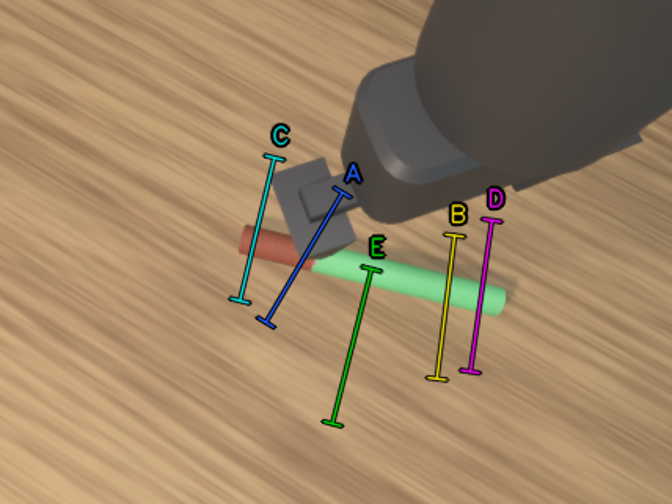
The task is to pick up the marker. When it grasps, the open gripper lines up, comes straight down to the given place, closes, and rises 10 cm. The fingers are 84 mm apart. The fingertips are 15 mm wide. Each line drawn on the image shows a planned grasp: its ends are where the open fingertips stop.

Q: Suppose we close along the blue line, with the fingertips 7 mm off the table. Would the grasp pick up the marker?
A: Yes.
